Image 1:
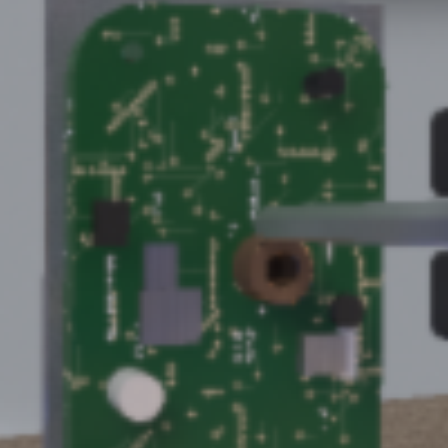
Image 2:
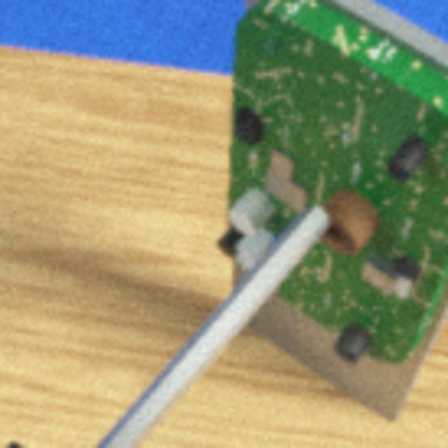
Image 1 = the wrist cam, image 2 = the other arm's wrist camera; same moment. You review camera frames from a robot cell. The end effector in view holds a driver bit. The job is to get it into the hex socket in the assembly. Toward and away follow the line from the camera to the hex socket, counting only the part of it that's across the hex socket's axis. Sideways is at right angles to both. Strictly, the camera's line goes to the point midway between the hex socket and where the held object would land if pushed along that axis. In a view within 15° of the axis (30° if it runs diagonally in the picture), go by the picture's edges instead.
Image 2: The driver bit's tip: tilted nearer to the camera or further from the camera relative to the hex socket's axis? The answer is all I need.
Further

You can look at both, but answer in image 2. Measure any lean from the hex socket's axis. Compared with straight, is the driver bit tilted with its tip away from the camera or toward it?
It's tilted with its tip away from the camera.

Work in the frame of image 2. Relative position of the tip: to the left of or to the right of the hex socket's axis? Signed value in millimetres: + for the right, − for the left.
-5.2

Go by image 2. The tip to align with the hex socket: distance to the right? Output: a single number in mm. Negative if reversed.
5.2

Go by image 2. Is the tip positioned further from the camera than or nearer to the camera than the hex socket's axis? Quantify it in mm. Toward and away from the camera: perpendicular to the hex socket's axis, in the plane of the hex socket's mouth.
6.4 mm nearer

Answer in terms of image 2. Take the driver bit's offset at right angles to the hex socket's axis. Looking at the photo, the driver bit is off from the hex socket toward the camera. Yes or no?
Yes

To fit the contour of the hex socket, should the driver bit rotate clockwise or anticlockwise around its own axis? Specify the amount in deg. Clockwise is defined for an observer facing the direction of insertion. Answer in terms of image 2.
Can't tell exactly from this view: somewhere between 17° clockwise and 13° anticlockwise. I'd look again from closer, or from another side.
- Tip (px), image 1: (267, 223)
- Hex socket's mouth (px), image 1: (282, 270)
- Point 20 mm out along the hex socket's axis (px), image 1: (334, 279)
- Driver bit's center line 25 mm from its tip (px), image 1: (333, 223)
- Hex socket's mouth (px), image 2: (335, 235)
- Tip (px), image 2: (318, 214)
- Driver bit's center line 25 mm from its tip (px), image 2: (240, 304)
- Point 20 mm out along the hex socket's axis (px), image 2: (276, 307)
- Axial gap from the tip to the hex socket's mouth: 2.1 mm
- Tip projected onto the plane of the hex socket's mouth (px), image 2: (324, 207)
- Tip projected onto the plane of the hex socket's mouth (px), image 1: (262, 223)
